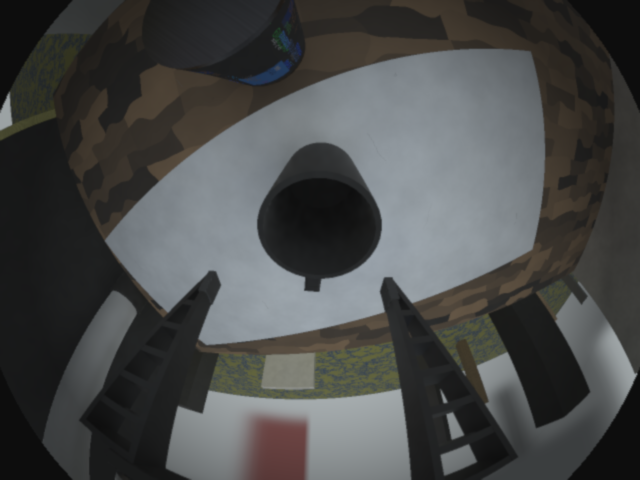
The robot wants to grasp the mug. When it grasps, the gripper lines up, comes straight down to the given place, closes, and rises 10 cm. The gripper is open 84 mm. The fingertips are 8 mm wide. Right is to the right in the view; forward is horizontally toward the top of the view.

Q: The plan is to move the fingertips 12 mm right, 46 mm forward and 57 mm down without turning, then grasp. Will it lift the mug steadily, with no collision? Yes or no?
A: No

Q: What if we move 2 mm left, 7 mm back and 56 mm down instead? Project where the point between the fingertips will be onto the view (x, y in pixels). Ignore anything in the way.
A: (302, 234)

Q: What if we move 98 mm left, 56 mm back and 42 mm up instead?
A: (162, 370)

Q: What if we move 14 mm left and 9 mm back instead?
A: (272, 293)

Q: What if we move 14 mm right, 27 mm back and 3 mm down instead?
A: (324, 311)

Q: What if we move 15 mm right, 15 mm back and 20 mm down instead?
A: (327, 277)

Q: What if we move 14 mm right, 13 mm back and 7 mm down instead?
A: (324, 290)

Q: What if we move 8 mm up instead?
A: (296, 294)

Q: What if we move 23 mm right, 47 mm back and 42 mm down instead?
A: (336, 286)
